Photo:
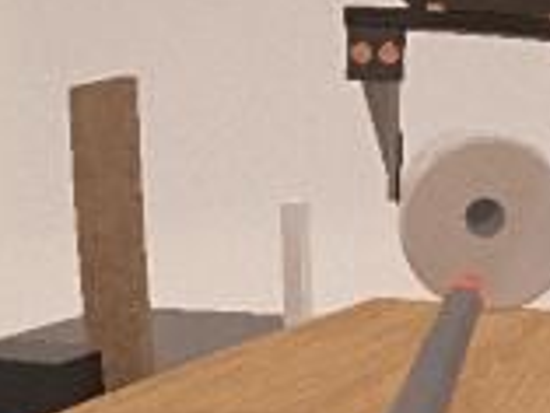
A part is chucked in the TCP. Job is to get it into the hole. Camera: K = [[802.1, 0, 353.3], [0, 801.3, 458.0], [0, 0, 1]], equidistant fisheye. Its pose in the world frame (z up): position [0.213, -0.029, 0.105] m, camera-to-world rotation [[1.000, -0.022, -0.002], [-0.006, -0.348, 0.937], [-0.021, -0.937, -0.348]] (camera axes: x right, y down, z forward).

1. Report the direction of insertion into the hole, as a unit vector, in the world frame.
[0.07, 0.99, 0.08]
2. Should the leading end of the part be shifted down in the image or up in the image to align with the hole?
up
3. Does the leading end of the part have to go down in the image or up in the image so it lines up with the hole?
up
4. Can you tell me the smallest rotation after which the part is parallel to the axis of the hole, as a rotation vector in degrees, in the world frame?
[-2, -1, 10]
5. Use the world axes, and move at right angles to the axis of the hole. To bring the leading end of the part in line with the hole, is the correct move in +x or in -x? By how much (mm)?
+x, 5.0 mm
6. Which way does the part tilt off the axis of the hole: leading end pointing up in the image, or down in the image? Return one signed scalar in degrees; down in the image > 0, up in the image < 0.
-2.5
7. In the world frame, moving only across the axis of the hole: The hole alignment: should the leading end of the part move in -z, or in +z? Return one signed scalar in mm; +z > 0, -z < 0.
+17.8
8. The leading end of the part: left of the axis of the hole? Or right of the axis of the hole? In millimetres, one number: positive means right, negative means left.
-4.7
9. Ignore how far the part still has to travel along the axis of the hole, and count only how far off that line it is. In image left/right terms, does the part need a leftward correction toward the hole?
No
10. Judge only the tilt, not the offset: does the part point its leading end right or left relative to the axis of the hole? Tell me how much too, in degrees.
right, 9.9 degrees
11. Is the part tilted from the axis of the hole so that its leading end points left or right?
right
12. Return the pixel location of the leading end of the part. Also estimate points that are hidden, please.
(468, 290)
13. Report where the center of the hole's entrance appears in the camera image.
(485, 217)
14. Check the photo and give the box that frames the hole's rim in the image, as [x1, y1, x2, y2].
[464, 197, 505, 238]
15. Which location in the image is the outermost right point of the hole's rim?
(505, 218)
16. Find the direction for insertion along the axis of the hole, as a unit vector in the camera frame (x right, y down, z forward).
[0.07, -0.42, 0.91]
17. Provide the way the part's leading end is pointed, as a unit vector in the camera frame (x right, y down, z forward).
[0.24, -0.45, 0.86]
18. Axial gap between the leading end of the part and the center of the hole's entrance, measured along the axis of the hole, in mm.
Unclear when looking along the axis: roughly 3 to 26 mm. A look from the side would help.
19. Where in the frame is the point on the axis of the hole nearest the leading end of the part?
(489, 223)
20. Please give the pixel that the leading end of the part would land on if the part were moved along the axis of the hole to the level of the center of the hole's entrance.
(465, 281)
